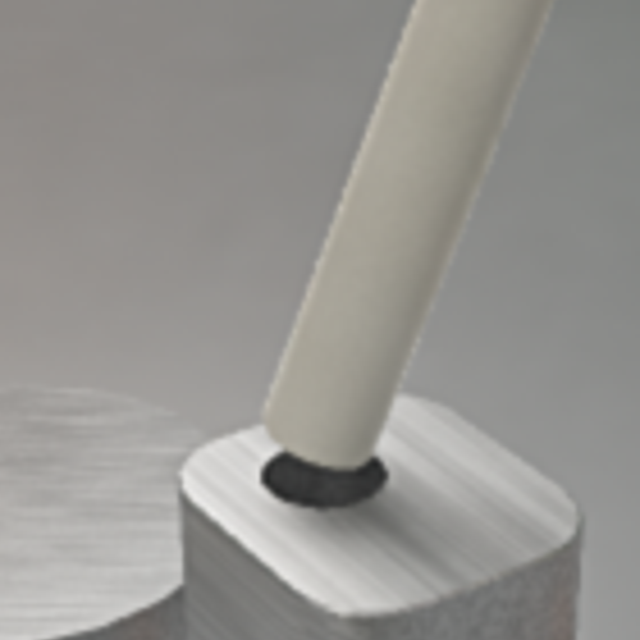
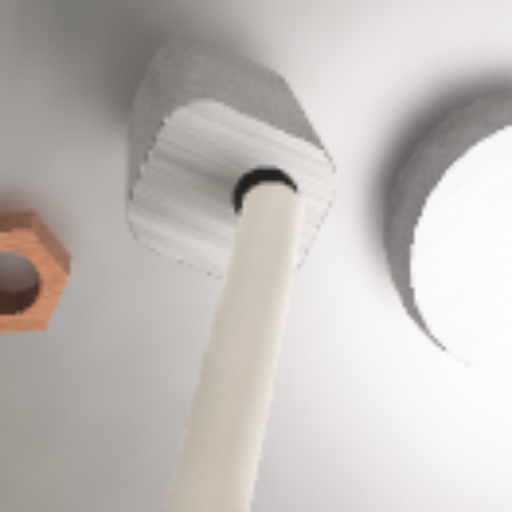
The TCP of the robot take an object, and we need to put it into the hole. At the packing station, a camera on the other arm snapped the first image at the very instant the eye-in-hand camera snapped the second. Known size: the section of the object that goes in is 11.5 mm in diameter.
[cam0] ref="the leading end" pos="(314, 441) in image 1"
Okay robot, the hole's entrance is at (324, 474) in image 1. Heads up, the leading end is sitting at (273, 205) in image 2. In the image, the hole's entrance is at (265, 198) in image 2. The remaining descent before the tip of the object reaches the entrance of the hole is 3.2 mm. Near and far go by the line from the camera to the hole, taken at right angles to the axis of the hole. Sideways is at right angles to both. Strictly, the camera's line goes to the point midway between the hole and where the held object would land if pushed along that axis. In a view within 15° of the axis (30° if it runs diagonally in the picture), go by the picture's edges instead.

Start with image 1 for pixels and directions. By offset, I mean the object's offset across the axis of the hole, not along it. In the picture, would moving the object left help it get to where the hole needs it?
No
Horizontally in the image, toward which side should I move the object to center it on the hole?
The right.
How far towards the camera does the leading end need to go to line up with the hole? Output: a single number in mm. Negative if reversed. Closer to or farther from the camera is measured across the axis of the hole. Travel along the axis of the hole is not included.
0.9
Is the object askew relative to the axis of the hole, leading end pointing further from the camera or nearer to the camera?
nearer
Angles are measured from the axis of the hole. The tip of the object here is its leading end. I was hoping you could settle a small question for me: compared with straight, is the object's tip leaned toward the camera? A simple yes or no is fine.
Yes
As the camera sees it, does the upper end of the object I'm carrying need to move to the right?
No
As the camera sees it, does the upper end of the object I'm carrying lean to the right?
Yes
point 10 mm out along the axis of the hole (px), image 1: (322, 384)
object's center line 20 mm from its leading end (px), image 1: (386, 256)
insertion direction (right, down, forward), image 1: [0.01, 0.84, 0.54]
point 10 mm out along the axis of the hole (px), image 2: (271, 216)
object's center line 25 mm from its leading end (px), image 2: (255, 292)
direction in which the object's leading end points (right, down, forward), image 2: [0.22, -0.52, 0.83]
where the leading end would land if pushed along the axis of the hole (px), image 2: (271, 199)
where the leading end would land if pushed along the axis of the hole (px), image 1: (315, 470)
